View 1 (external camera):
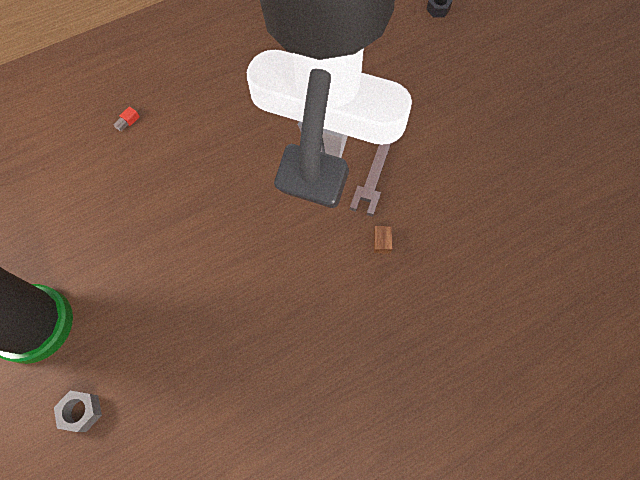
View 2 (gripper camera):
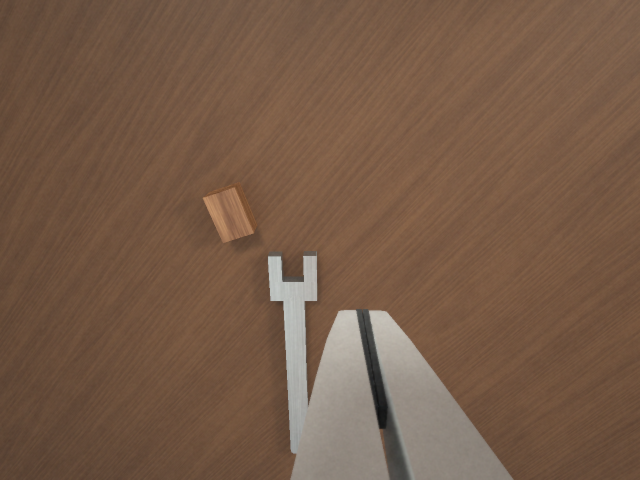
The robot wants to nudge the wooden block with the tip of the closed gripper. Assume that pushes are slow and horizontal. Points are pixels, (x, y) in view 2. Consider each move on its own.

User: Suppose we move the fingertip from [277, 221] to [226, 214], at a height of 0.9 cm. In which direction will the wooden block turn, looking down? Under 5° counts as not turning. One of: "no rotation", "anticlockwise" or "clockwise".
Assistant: clockwise

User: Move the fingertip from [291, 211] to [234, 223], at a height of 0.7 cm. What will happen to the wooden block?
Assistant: It slides, and turns clockwise by about 50° (seen from above).

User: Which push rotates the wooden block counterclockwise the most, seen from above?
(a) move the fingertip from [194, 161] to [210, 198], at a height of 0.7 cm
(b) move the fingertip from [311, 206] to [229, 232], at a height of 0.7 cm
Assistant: (a)

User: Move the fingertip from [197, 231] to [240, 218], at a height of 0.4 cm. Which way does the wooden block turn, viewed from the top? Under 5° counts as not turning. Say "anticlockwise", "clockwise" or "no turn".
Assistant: anticlockwise

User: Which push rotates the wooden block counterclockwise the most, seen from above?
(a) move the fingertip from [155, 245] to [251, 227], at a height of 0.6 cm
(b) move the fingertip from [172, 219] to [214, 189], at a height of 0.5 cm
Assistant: (a)

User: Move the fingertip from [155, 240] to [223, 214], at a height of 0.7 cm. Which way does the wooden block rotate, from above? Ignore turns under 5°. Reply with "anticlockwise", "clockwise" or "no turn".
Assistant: no turn

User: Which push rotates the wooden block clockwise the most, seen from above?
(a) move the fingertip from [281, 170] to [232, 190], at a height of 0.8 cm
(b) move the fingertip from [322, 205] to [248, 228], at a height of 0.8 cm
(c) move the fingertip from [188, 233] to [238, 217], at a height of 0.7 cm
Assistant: (b)
